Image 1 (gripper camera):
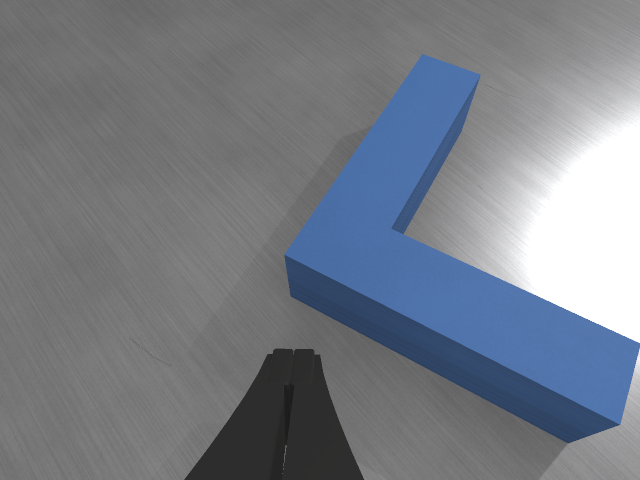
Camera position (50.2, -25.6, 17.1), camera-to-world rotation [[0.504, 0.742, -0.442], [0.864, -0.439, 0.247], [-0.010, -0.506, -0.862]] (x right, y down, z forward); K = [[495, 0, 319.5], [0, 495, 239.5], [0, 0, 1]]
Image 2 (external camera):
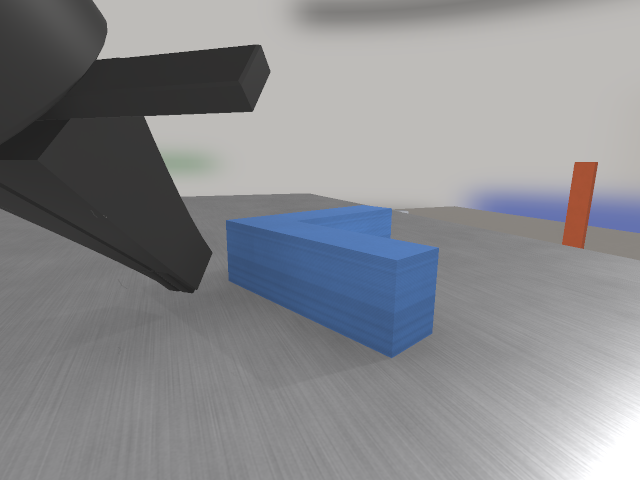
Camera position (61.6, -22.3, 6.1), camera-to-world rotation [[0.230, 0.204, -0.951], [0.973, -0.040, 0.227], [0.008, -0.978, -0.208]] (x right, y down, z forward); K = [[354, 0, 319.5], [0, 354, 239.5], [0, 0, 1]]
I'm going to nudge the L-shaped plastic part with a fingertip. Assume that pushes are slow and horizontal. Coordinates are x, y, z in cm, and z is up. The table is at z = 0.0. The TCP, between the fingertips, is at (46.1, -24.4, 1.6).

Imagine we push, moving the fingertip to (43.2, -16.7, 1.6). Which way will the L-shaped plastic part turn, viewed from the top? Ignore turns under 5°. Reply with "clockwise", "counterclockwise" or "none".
clockwise

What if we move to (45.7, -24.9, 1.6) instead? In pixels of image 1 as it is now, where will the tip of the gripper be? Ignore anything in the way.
(272, 374)

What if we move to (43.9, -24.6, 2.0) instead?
(254, 318)

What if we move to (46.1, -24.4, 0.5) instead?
(296, 385)
